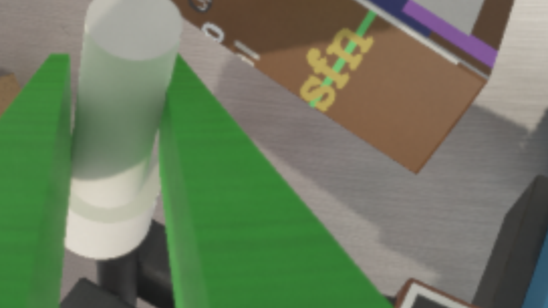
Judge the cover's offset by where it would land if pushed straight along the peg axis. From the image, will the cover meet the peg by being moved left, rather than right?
No

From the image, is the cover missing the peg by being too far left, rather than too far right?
Yes

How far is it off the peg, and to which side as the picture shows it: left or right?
2.6 mm to the left

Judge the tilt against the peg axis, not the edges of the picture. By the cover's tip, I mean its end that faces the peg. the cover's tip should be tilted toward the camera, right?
yes

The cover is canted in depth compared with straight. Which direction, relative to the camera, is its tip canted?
Away from the camera

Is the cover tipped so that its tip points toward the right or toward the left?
Its tip points toward the left.

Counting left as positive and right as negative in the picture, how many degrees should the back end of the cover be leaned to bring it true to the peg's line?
6°

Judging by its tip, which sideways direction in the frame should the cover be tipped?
Right
